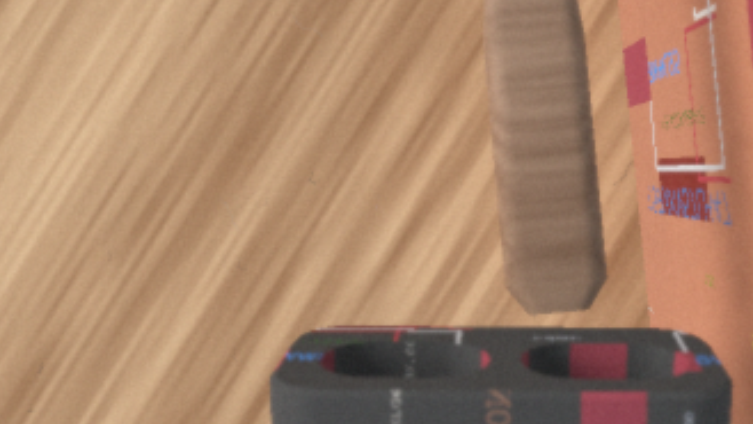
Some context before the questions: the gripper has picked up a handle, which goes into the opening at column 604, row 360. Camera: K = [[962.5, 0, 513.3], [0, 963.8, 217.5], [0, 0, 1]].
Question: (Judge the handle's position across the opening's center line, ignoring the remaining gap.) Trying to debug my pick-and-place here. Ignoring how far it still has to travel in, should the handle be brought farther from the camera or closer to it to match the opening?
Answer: Closer
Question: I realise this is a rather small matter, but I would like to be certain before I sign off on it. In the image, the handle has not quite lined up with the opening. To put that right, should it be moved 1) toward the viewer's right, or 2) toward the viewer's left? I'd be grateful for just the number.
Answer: 1
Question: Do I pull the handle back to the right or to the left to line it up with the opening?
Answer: right
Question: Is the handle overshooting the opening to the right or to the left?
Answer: left
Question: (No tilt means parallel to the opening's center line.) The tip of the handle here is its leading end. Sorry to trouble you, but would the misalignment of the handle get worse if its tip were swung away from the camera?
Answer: No
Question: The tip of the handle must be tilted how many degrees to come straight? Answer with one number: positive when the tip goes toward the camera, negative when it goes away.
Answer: -12°
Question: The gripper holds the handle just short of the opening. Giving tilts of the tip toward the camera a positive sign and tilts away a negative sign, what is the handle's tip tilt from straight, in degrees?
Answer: +12°
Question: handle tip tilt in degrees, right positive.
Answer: 7
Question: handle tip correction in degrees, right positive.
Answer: -7
